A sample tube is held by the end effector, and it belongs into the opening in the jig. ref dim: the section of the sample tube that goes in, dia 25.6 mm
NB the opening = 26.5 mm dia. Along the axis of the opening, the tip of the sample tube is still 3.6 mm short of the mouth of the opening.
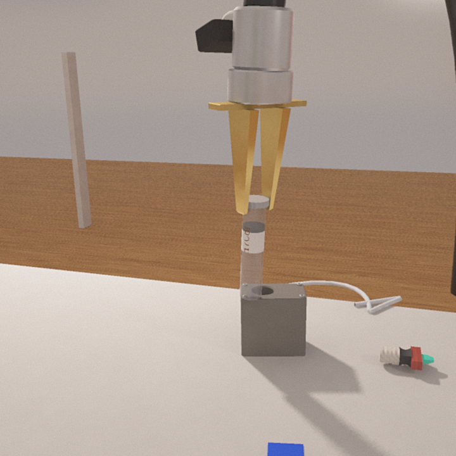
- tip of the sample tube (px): (250, 296)
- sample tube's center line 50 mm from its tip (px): (252, 256)
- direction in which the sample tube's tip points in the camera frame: [-0.03, 0.95, 0.32]
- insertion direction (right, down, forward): [0.02, 0.96, 0.28]
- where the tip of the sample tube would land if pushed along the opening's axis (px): (250, 298)
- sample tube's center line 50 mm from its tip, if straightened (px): (250, 255)
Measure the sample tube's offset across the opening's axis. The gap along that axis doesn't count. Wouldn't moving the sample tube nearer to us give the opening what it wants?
No
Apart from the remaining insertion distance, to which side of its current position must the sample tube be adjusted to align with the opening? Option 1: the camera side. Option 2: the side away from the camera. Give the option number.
2
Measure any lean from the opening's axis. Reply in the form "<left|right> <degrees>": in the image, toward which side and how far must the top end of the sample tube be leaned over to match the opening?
left 3
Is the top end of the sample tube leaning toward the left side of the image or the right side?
Right side
